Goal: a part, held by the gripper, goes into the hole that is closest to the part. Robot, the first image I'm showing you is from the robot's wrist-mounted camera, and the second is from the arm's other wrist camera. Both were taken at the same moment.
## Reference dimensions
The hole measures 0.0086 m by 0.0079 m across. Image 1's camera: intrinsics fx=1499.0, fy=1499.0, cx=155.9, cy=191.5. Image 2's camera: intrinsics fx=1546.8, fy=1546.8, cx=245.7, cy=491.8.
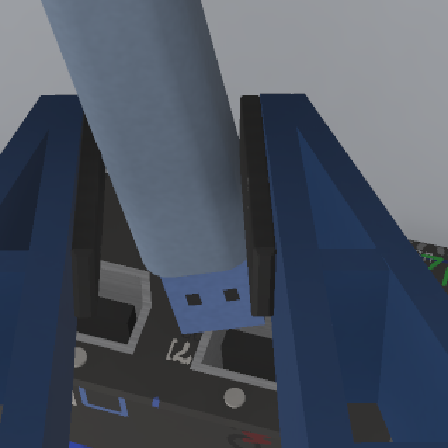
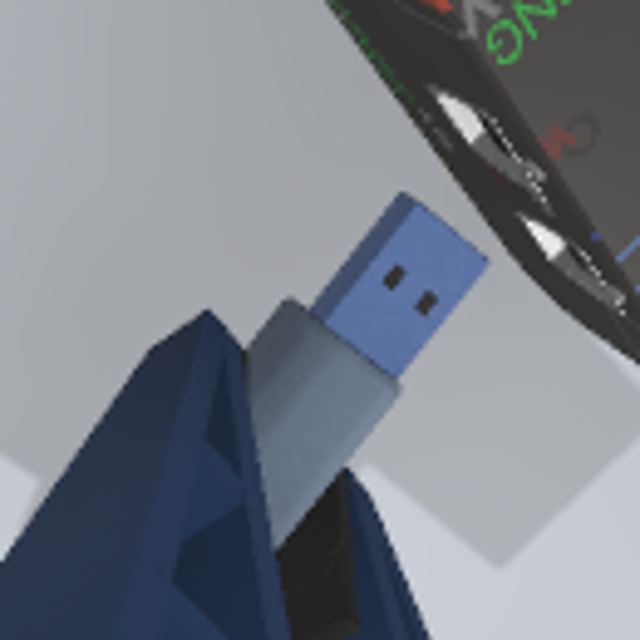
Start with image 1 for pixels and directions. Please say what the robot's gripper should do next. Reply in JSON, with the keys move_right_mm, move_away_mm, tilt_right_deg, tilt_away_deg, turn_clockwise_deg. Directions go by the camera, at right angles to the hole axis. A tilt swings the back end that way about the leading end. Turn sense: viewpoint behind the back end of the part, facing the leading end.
{"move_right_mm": 2.7, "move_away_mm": -0.8, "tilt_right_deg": 8, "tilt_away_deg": -3, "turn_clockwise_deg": 19}
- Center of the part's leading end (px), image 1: (223, 299)
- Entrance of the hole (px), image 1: (254, 340)
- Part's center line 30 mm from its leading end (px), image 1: (154, 90)
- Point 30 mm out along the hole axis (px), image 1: (242, 153)
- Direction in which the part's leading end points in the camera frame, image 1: [0.22, 0.61, 0.76]
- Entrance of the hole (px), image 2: (482, 136)
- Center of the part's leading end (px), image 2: (439, 221)
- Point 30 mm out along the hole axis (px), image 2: (214, 413)
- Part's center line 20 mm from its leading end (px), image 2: (284, 419)
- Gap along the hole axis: 6.7 mm
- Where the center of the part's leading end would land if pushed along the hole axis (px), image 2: (499, 160)
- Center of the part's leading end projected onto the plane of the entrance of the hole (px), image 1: (226, 335)
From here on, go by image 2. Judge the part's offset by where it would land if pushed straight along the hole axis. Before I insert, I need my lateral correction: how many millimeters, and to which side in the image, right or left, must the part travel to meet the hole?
2.2 mm, left
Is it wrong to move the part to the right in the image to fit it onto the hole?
Yes
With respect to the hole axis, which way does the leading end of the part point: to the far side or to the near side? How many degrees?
Near side, 5°
